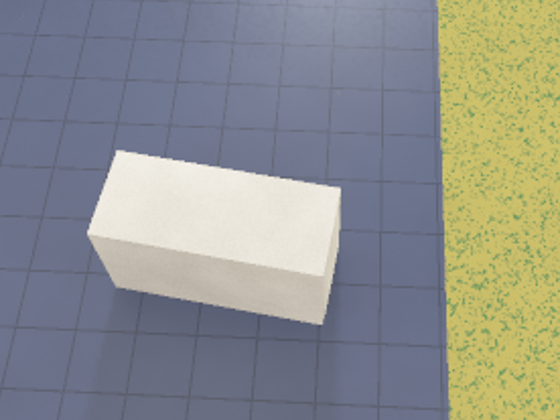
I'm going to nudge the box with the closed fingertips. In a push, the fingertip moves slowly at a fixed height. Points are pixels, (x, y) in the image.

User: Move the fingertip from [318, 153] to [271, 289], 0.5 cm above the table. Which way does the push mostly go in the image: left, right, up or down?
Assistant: down

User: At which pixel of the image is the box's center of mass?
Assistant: [222, 240]

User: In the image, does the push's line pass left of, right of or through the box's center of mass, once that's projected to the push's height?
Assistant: Right of it

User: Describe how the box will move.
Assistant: It slides, and turns clockwise by about 30° (seen from above).
